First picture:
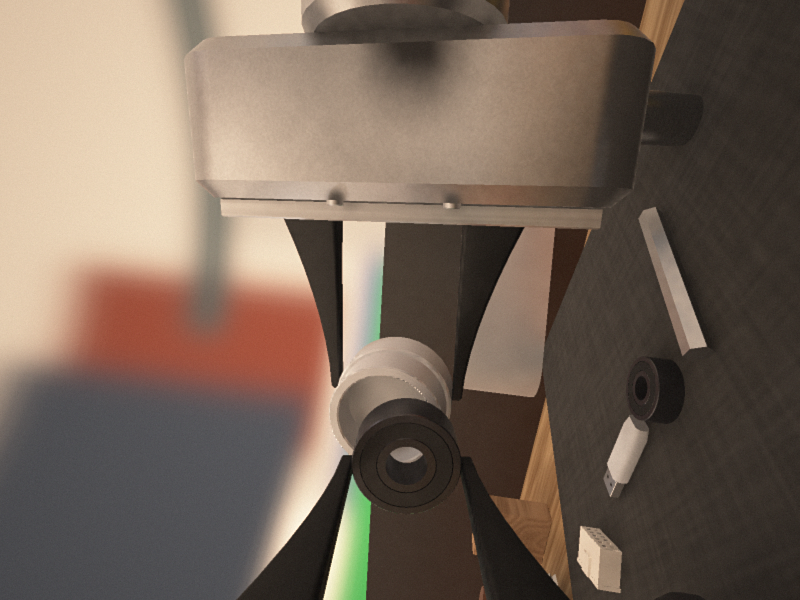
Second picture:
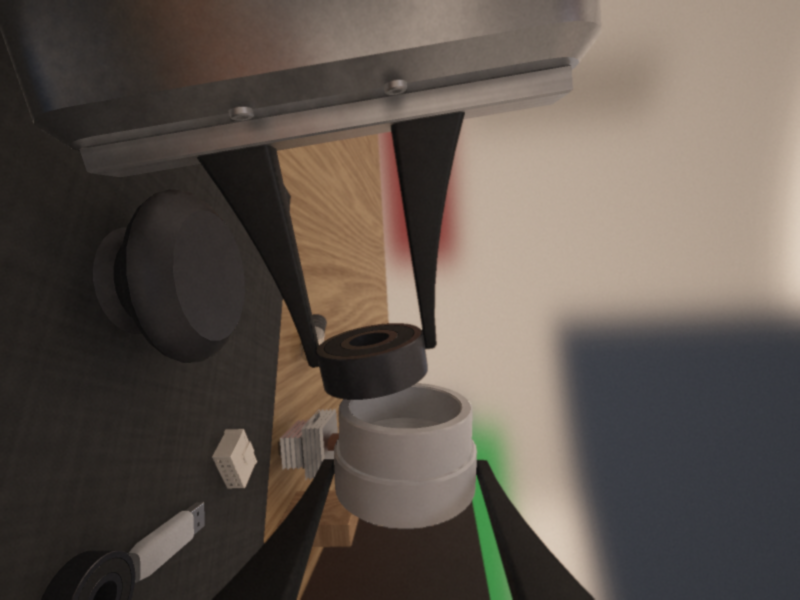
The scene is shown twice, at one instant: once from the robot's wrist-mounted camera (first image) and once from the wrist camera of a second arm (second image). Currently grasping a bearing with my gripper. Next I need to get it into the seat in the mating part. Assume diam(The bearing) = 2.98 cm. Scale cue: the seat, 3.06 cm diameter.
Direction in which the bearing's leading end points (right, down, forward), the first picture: [0.01, -0.19, 0.98]
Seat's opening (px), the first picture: (384, 421)

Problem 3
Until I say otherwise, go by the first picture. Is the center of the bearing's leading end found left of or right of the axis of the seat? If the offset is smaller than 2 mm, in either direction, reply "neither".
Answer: Right

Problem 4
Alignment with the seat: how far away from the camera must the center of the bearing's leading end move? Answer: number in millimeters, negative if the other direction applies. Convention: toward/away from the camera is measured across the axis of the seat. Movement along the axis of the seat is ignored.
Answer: 0

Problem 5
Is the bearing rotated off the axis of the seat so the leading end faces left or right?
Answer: Left

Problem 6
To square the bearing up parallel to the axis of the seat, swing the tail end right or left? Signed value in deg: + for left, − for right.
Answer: 8
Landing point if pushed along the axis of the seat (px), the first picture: (410, 431)

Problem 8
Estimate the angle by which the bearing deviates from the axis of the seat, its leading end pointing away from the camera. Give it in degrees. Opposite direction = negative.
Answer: 7

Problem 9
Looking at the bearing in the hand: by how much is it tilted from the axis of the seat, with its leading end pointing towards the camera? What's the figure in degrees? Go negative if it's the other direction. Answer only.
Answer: -7
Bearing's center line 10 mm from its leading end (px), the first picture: (406, 464)
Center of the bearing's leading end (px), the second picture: (376, 375)
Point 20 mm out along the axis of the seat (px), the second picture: (405, 333)
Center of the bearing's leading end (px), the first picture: (406, 445)
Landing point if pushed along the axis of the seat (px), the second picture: (376, 400)
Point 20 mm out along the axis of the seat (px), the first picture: (368, 460)
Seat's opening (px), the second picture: (405, 403)

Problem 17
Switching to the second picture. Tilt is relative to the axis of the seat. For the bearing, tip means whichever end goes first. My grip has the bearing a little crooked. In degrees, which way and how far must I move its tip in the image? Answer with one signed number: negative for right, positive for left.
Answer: 10°
